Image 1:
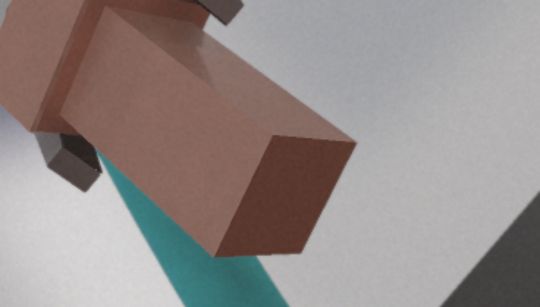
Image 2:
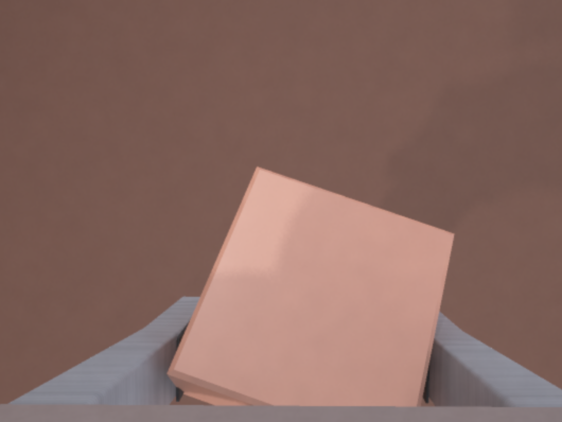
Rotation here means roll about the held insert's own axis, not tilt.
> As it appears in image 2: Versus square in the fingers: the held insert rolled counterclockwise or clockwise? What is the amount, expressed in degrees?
17° clockwise
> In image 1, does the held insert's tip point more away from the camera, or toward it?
Toward
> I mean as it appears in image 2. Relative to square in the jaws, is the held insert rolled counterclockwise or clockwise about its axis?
Clockwise
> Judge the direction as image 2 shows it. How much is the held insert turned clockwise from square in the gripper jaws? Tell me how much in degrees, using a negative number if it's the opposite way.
17
